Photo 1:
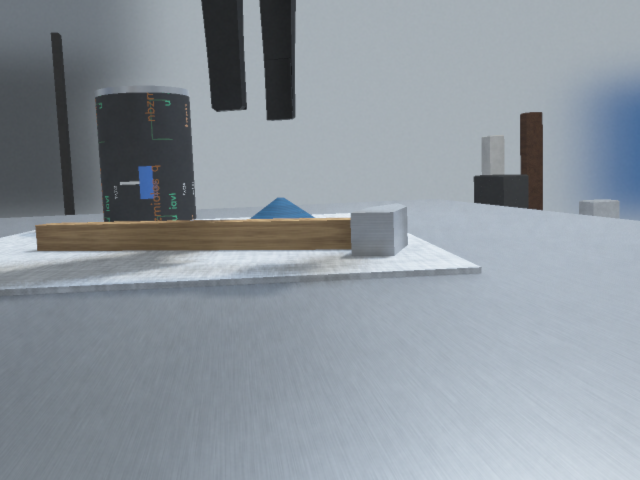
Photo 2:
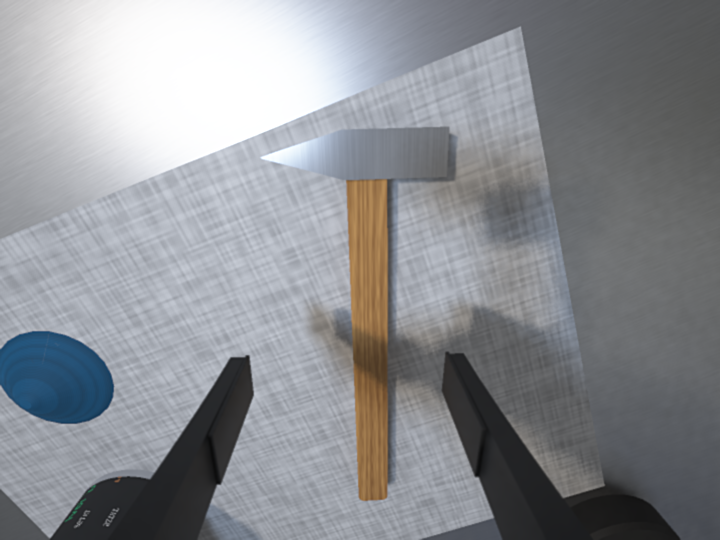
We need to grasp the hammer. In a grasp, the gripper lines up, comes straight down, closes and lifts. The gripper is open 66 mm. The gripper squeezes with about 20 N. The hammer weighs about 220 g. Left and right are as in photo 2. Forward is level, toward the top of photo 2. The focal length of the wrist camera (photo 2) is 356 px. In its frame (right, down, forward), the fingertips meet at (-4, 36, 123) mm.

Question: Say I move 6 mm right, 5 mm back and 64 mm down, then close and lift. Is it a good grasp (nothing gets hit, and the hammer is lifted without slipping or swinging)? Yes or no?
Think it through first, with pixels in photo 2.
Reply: Open fingertips: (296, 307) and (423, 305)
Their height above the table: 7 mm
Way in: clear.
The fingers overlap it by 8 mm from their tips.
Width at the pads: 18 mm
Once gripped, the pads press on it head-on.
Weight: about 220 g
Center of mass: (371, 188), 61 mm horizontally from the middle of where it's gripped
The pads can hold that.
Answer: Yes

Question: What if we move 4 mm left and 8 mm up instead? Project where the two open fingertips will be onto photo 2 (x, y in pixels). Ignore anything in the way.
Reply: (234, 389) and (437, 385)

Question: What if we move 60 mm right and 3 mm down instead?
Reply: (423, 365) and (604, 362)

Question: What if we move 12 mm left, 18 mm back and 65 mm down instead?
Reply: (263, 328) and (387, 326)
